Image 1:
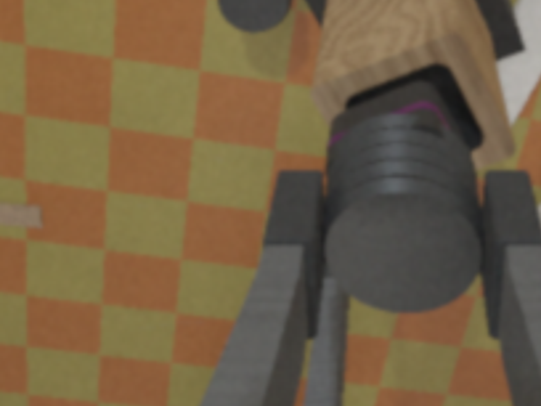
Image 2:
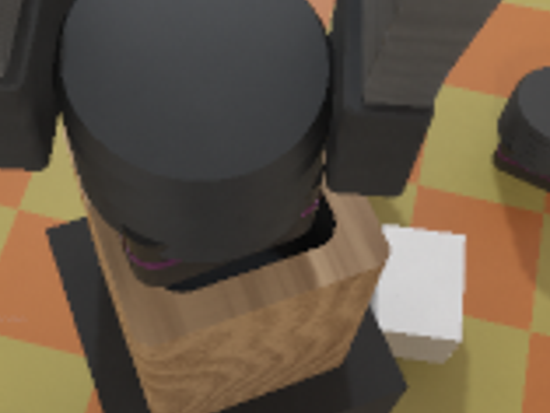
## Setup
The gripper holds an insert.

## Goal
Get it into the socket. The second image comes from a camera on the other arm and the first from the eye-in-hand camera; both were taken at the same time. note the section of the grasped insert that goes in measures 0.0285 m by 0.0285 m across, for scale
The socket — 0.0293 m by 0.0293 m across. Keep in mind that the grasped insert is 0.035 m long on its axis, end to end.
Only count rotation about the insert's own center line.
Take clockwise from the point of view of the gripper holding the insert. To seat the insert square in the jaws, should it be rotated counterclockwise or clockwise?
clockwise
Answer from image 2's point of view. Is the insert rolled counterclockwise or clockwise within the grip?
counterclockwise
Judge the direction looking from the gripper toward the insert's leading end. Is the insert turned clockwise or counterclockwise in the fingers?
counterclockwise
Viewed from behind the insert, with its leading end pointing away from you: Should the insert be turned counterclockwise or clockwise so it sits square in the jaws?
clockwise
